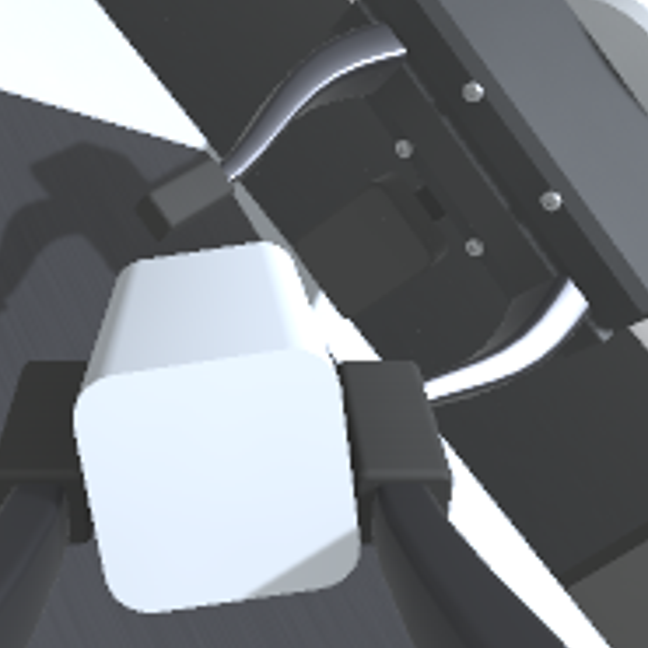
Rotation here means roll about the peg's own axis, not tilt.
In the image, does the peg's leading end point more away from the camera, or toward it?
away
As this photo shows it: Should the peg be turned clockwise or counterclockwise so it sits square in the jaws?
clockwise
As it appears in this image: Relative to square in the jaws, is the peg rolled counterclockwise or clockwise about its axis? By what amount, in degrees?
counterclockwise, 9 deg
